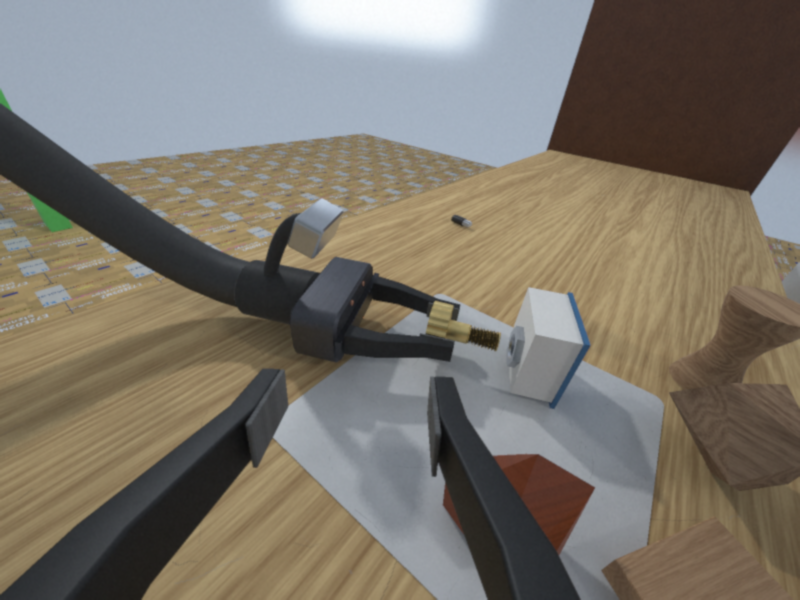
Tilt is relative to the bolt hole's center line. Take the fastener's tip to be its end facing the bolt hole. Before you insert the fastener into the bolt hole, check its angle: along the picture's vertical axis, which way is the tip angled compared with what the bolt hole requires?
Down

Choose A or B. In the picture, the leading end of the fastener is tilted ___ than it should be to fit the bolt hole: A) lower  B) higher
A
